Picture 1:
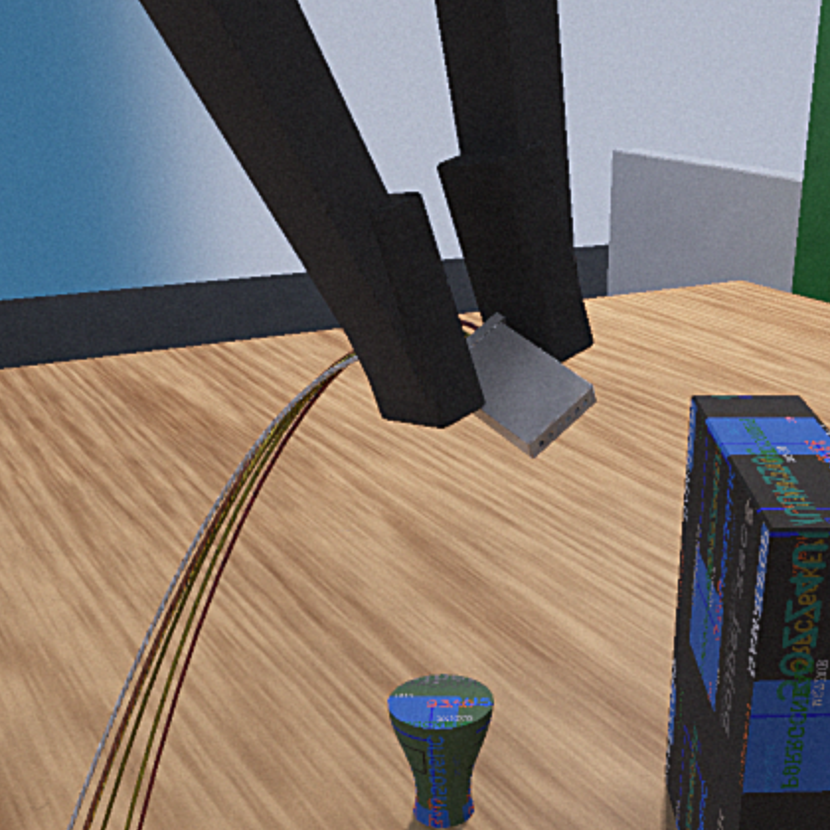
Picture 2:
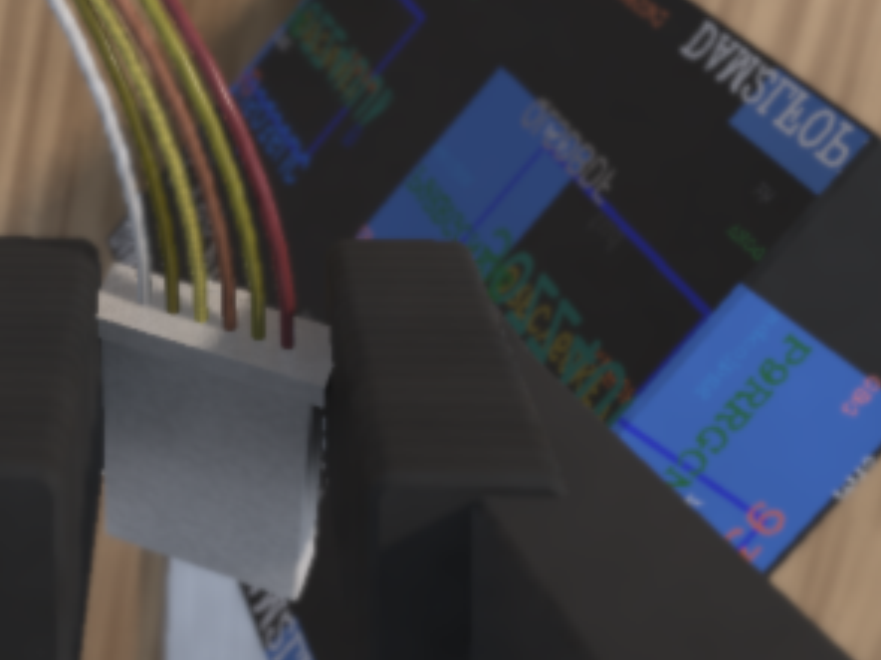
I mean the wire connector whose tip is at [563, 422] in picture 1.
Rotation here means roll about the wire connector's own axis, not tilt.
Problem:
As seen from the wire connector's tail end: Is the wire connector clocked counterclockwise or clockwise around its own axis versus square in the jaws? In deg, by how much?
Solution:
19° clockwise

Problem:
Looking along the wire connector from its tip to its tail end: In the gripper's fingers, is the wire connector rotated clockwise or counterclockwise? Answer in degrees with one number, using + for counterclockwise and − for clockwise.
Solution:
19

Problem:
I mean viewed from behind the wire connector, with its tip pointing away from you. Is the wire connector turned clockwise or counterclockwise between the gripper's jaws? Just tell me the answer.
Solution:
Clockwise
